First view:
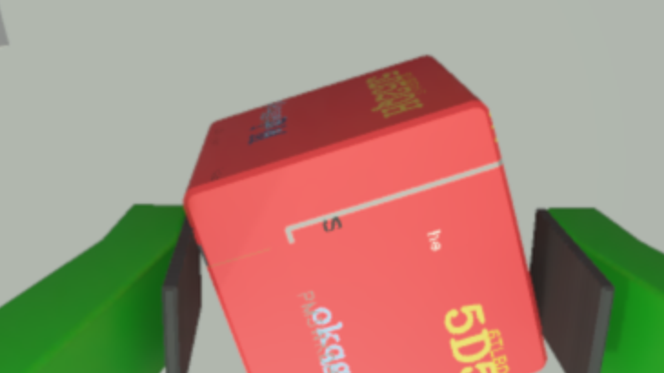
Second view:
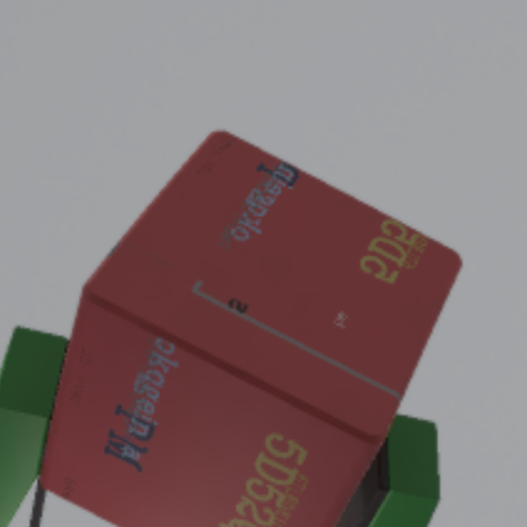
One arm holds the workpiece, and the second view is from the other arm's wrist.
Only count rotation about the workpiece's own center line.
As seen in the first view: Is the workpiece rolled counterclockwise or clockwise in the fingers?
counterclockwise
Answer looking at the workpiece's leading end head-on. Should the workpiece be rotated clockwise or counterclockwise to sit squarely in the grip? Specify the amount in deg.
19° counterclockwise
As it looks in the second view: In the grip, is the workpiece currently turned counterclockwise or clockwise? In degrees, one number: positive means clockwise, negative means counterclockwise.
19
